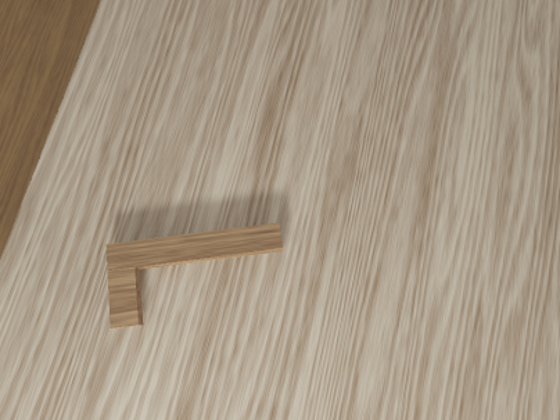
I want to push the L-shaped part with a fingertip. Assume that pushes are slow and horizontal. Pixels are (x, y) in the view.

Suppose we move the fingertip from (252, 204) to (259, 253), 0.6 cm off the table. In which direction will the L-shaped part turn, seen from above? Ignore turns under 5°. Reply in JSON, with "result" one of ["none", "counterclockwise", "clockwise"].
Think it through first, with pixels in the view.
In the view, it goes mostly down.
The center of mass is at (179, 259).
The push's line passes right of the center of mass.
Pushing down, right of the center of mass, turns it clockwise.
Answer: {"result": "clockwise"}
